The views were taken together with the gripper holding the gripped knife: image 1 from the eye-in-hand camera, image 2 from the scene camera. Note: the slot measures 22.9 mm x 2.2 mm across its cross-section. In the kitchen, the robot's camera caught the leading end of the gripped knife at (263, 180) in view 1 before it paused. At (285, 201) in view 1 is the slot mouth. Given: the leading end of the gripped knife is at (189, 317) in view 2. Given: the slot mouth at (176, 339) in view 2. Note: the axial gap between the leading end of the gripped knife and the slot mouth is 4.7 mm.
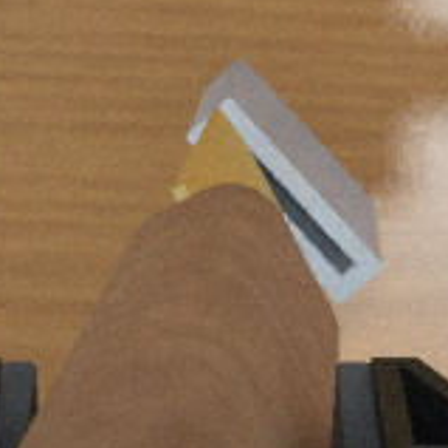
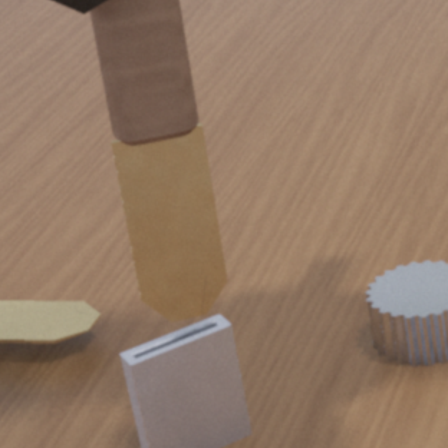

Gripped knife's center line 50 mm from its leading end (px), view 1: (235, 293)
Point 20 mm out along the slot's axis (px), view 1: (282, 243)
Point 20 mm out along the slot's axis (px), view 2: (161, 270)
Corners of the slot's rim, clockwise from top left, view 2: (132, 354), (215, 321), (218, 324), (135, 357)
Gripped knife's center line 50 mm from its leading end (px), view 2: (157, 135)
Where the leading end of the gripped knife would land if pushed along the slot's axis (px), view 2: (192, 333)
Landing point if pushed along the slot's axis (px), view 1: (264, 172)

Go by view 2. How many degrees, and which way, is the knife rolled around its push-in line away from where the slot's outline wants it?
15° clockwise.

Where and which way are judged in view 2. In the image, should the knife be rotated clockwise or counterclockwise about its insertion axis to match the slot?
counterclockwise

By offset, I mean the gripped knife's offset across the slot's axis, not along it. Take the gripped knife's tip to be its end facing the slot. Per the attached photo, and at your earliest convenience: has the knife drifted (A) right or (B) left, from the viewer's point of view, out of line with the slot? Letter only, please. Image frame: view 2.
A

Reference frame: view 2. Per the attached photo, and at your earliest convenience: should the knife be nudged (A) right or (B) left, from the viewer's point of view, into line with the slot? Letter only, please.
B

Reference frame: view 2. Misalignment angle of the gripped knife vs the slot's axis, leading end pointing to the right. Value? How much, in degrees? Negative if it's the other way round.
-1

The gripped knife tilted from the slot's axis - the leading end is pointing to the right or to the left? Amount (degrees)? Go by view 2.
Left, 1°

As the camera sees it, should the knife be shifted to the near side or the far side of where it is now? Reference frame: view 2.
the near side

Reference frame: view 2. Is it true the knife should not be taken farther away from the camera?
Yes

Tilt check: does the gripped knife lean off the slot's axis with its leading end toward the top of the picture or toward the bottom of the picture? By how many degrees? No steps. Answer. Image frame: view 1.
Down, 1°

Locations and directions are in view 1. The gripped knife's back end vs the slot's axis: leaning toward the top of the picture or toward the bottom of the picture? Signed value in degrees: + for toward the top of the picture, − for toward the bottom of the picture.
1
